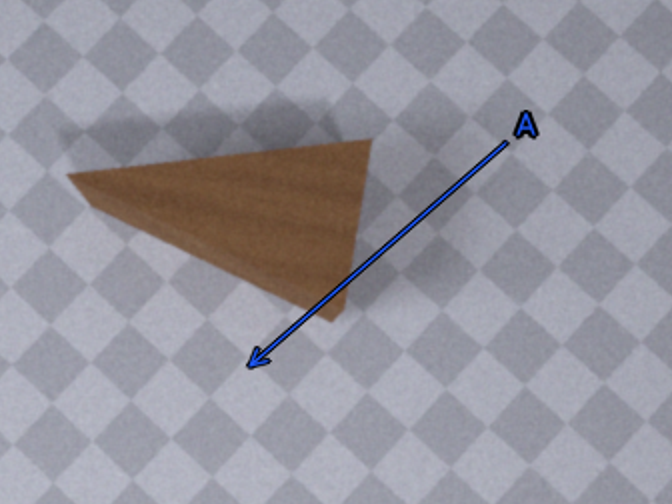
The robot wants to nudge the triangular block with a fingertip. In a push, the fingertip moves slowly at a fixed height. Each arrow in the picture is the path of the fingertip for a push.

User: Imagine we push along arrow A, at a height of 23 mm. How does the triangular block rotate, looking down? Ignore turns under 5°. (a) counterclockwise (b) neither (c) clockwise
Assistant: c
